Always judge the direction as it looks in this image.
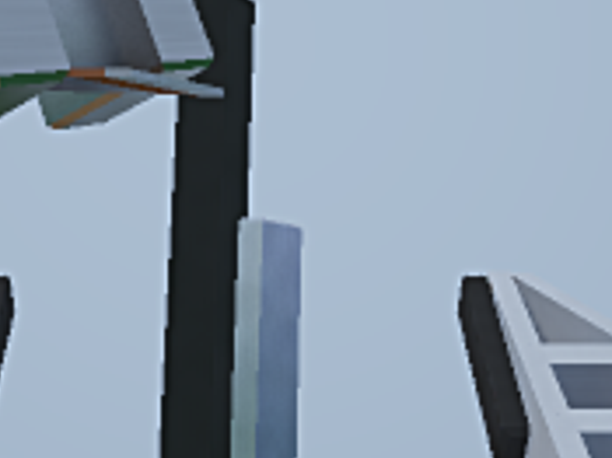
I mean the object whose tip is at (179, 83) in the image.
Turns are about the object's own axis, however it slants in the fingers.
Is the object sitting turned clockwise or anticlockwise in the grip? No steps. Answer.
Clockwise
